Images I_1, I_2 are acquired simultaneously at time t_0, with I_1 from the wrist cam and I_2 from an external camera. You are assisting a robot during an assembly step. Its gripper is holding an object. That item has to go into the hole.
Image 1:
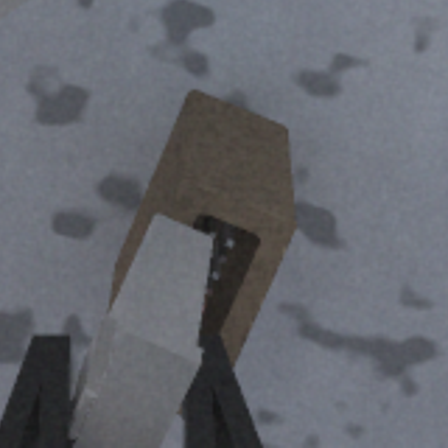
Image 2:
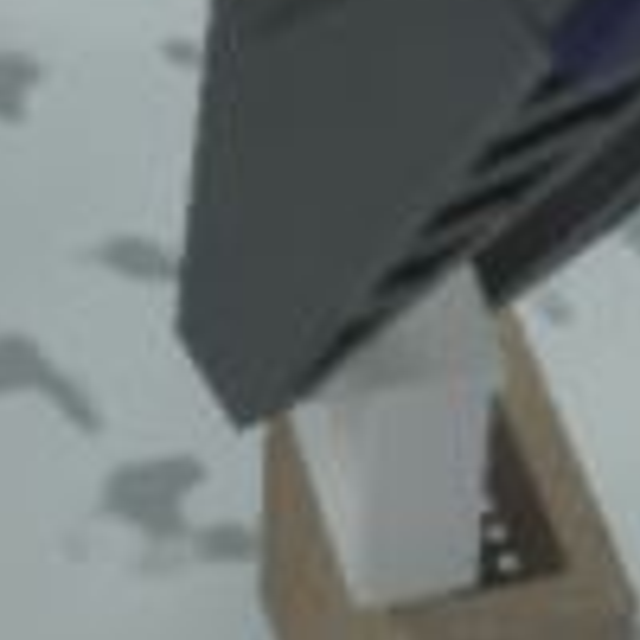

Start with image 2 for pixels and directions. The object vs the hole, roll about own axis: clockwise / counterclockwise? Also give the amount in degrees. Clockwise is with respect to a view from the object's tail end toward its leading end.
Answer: clockwise, 1°

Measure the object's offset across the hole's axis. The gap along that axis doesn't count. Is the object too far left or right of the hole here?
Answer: left

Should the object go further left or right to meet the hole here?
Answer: right

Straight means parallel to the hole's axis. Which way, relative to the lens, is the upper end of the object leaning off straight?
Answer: Toward the lens

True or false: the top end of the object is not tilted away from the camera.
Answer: True

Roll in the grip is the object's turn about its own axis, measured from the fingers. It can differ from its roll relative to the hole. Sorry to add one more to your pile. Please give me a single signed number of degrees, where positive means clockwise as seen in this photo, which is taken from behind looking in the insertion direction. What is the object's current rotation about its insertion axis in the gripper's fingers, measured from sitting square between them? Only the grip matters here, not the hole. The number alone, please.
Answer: 21

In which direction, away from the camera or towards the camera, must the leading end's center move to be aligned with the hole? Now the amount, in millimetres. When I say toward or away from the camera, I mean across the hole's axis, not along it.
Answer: away, 1.9 mm

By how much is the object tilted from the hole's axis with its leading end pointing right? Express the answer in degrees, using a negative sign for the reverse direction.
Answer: 0
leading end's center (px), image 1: (151, 296)
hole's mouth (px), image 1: (195, 304)
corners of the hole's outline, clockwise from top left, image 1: (199, 210), (263, 236), (192, 396), (129, 370)
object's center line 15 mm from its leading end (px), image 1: (129, 398)
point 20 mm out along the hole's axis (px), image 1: (189, 429)
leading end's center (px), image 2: (366, 451)
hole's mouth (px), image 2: (450, 446)
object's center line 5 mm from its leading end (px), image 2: (369, 393)
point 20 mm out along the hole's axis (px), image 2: (469, 172)
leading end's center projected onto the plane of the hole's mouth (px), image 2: (365, 467)
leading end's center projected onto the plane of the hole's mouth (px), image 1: (152, 290)

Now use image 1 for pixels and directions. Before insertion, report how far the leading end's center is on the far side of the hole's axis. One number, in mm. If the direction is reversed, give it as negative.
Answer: -1.1

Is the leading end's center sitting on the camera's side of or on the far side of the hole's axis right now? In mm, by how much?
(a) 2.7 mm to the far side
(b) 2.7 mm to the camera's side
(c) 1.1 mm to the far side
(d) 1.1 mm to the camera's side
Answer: d

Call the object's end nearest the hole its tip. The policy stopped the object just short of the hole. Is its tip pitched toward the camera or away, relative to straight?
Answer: Its tip is pitched toward the camera.

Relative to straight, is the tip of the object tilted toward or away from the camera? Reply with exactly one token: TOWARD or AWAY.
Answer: TOWARD
